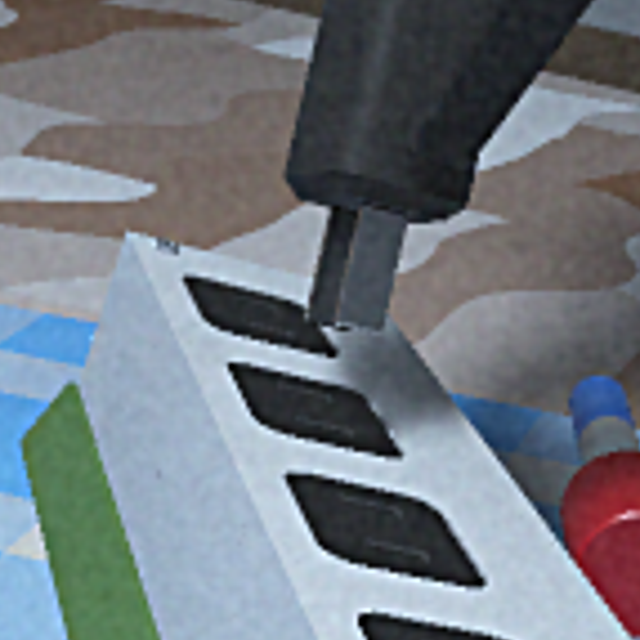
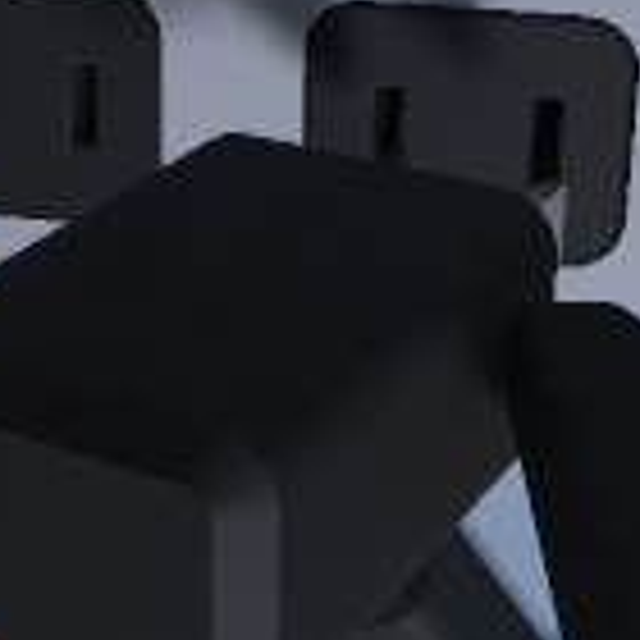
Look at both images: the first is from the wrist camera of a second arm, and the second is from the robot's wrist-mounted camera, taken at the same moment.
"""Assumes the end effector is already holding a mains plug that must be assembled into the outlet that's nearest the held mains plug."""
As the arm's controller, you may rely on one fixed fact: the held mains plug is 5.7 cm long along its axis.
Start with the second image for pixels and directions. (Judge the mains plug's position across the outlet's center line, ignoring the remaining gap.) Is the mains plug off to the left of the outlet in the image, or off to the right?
It's off to the right.
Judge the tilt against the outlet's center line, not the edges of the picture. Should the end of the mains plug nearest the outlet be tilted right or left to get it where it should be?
left
